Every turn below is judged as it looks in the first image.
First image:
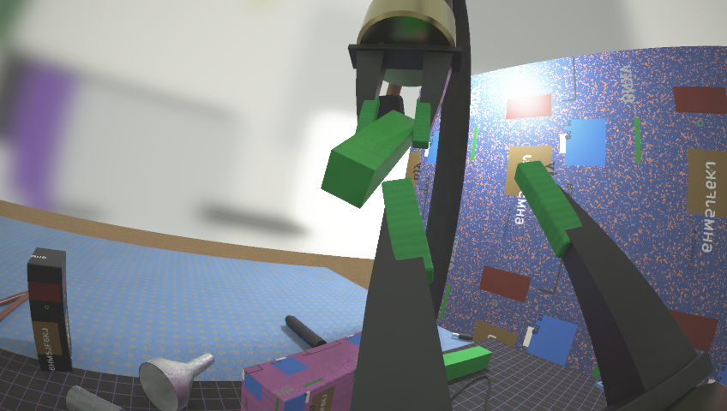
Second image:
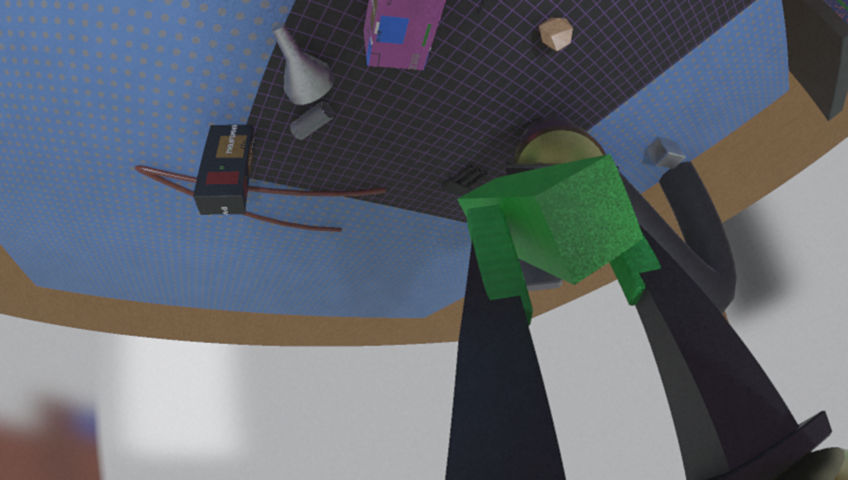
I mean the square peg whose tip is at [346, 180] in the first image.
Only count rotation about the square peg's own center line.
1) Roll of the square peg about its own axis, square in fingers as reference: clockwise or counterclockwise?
clockwise

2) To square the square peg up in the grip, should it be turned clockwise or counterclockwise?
counterclockwise
